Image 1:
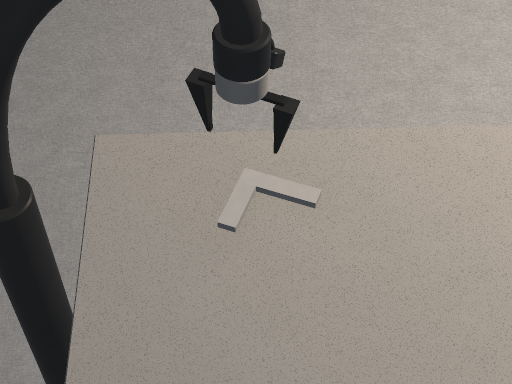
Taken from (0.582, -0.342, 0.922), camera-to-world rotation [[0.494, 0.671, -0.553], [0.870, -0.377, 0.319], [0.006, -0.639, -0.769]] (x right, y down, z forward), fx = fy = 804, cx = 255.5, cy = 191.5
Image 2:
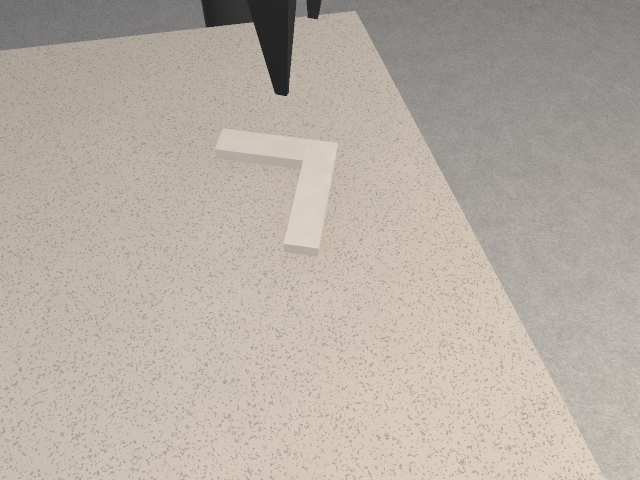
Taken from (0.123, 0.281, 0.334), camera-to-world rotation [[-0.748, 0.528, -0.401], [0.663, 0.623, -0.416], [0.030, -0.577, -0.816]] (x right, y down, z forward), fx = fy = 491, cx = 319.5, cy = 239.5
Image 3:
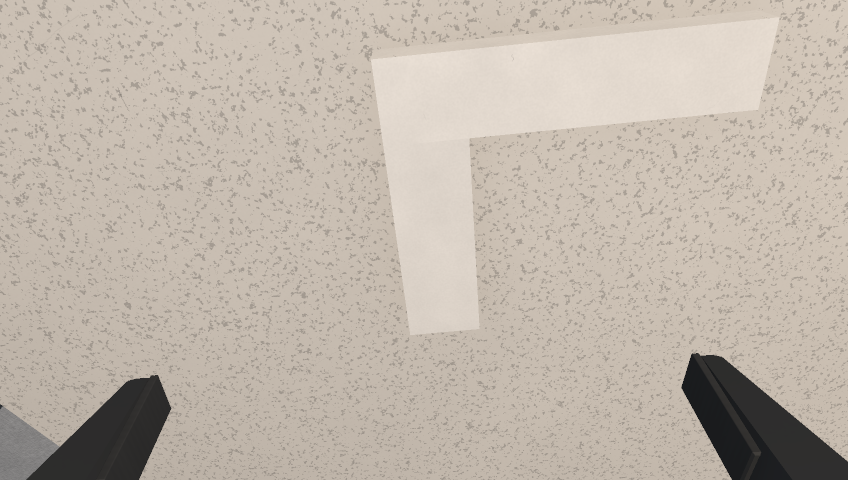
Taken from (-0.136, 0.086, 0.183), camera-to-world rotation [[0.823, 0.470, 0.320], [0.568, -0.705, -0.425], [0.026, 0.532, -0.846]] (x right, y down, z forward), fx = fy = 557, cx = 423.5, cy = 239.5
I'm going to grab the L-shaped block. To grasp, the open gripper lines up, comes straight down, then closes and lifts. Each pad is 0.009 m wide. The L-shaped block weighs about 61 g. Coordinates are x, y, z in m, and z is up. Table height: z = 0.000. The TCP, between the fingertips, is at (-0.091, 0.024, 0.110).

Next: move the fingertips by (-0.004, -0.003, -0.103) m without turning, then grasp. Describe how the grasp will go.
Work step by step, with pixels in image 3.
Open fingertips: (262, 162) and (543, 152)
Their height above the table: 0.006 m
Way in: clear.
The fingers overlap it by 0.005 m from their tips.
Width at the pads: 0.028 m
Once gripped, the pads press on it head-on.
Weight: about 61 g
Center of mass: (508, 150), 0.027 m horizontally from the middle of where it's gripped
The pads can hold that.
Answer: It's held firmly, and lifts cleanly.
